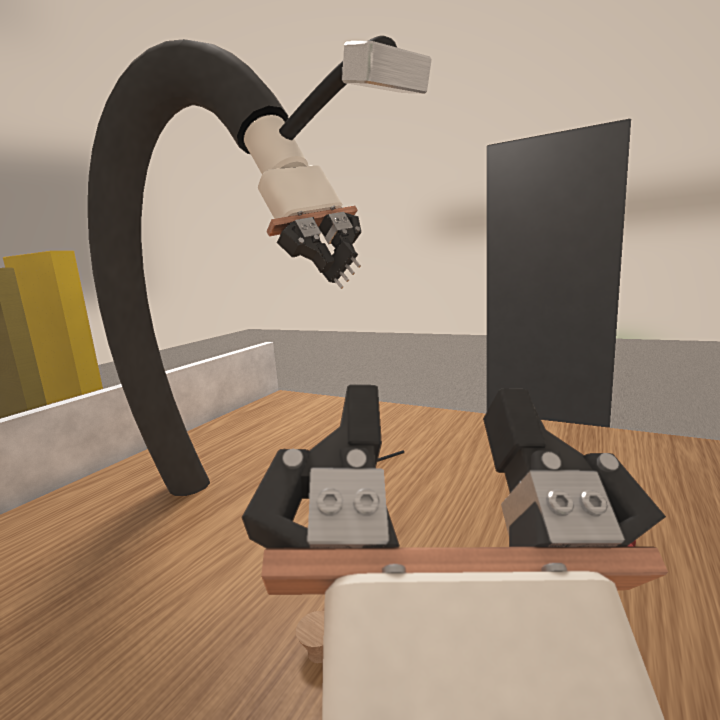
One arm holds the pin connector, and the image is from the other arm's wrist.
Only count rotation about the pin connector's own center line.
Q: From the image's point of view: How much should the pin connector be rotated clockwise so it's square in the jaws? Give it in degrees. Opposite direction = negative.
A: -26

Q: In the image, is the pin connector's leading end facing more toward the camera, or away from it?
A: toward

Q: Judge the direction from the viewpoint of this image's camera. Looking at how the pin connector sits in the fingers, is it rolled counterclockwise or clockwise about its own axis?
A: clockwise

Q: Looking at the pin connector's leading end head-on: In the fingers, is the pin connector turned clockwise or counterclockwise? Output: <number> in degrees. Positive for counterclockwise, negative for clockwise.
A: -26

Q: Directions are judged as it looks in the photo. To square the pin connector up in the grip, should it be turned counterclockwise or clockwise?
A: counterclockwise
